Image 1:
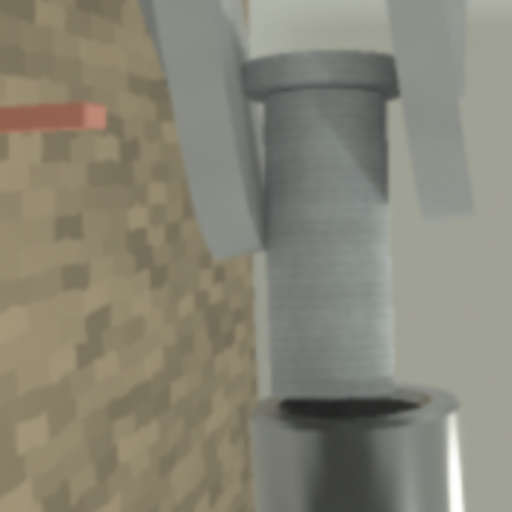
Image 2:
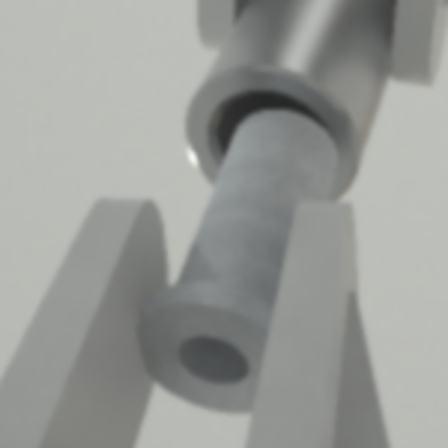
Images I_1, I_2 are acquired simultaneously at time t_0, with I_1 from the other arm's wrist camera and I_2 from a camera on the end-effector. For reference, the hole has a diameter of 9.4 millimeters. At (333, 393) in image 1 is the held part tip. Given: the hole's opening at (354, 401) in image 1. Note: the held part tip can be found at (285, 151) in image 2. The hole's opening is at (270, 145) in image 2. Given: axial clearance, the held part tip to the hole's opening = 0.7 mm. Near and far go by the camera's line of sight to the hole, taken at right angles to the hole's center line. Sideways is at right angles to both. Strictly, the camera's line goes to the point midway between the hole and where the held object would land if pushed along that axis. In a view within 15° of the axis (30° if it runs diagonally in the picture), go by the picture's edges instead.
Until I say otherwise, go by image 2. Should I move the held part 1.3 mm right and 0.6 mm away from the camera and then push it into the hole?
Not yet. That move goes the wrong way. Tilt the held part's rear end 3° left and 6° toward the camera, pivoting on its tip. Move the held part 1.3 mm left and 0.6 mm away from the camera. Then push it straight in.
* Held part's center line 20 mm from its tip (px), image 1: (325, 100)
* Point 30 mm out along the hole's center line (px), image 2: (156, 399)
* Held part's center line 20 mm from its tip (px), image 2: (222, 335)
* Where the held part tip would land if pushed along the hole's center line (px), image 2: (287, 147)
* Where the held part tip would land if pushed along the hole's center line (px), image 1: (333, 402)
